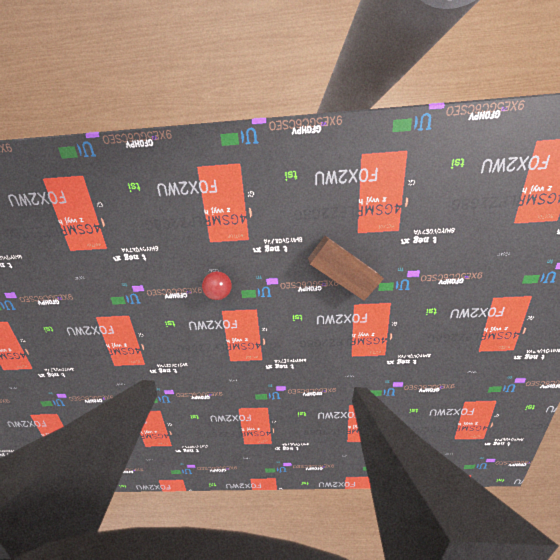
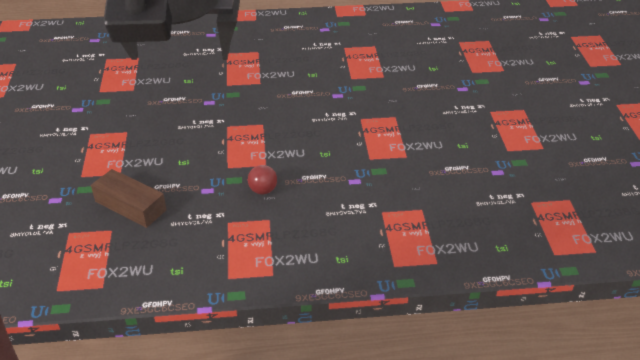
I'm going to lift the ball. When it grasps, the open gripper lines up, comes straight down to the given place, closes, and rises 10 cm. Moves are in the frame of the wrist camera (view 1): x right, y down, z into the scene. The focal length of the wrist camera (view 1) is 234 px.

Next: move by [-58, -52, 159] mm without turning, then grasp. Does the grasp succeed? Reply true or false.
false
